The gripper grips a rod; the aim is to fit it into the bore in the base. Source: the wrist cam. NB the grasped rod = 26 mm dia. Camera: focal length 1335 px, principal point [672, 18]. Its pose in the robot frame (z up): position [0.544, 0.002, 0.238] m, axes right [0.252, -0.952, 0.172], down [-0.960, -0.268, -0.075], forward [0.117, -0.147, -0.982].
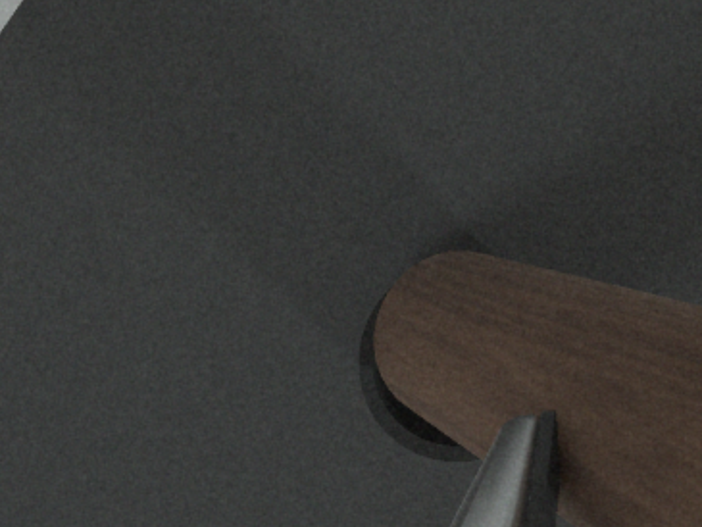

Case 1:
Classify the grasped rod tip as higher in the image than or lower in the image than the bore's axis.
higher
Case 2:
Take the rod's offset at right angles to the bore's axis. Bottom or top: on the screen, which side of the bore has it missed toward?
top
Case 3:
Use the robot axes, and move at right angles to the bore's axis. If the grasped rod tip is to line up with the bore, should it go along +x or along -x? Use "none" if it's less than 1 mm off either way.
-x
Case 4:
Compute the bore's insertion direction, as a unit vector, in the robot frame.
[0.00, 0.00, -1.00]
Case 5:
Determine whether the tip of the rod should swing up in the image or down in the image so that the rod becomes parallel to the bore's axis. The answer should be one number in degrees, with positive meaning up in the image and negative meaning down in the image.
1
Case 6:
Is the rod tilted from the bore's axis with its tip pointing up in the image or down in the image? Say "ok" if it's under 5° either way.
ok
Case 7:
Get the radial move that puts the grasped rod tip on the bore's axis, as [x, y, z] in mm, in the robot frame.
[-4.0, -2.0, 0.0]
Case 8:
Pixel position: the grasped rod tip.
[456, 334]
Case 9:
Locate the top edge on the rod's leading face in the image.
[457, 250]
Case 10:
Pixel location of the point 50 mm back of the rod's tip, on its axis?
[568, 384]
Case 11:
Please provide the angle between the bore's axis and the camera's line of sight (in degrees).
10°
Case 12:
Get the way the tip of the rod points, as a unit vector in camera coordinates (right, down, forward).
[-0.42, 0.09, 0.90]
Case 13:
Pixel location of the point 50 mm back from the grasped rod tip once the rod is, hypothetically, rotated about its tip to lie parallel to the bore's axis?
[462, 399]
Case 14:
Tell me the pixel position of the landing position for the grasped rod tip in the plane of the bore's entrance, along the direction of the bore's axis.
[456, 330]
